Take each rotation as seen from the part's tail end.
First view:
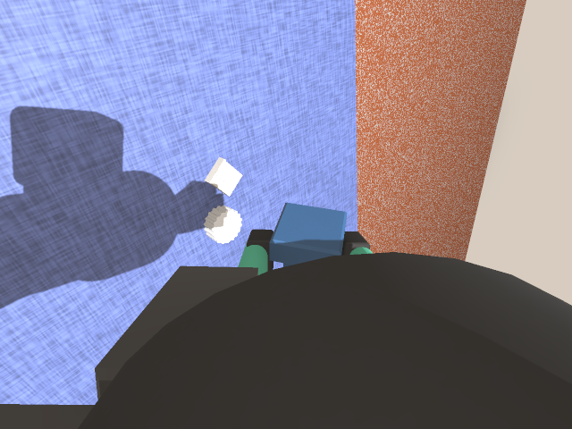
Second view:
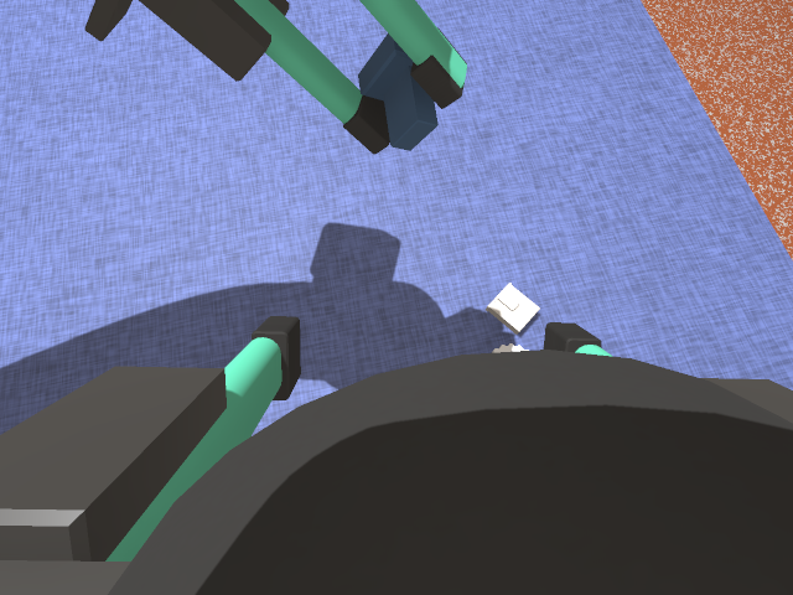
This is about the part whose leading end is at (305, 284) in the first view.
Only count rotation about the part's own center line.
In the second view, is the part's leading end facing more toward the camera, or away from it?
toward
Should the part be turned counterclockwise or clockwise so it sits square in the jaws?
counterclockwise
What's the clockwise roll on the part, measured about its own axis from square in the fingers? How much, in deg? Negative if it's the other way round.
+13
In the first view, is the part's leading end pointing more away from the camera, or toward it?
away
